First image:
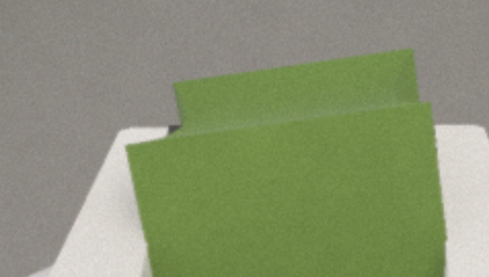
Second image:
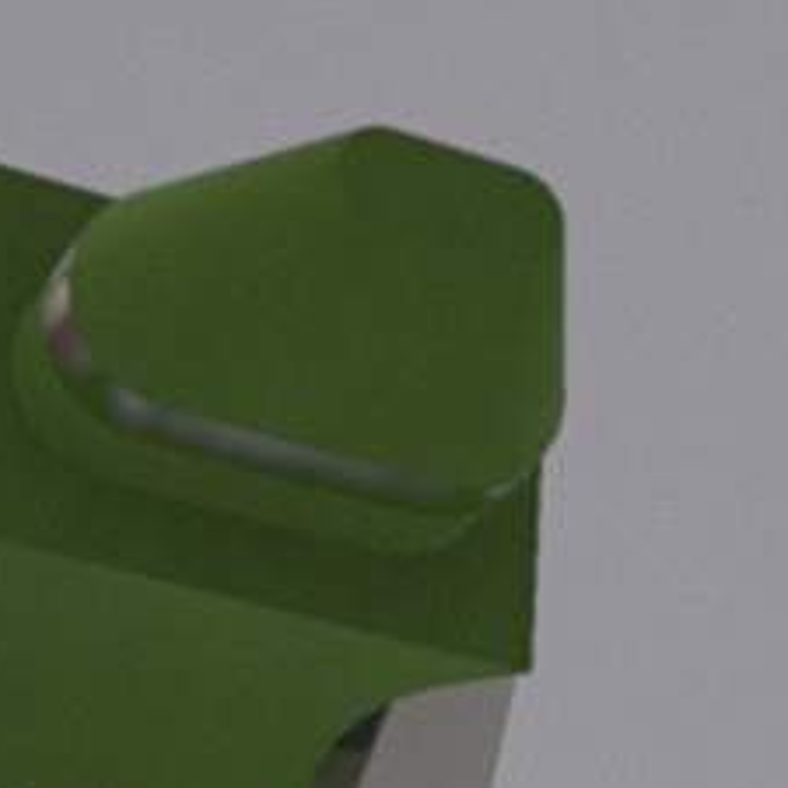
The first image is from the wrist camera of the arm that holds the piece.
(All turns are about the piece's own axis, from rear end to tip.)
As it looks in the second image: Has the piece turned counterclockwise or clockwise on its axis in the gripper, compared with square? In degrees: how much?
Clockwise, 8°
